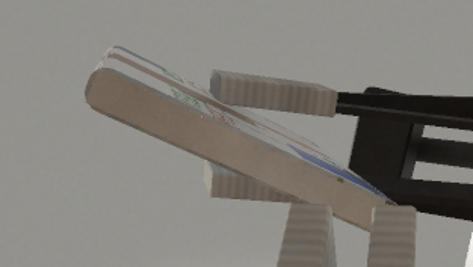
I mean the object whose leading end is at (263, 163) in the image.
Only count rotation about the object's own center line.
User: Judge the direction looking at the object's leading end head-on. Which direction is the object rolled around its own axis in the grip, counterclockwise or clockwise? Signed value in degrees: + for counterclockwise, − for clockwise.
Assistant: -19

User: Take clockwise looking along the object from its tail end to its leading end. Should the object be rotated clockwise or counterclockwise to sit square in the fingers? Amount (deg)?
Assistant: Clockwise, 19°
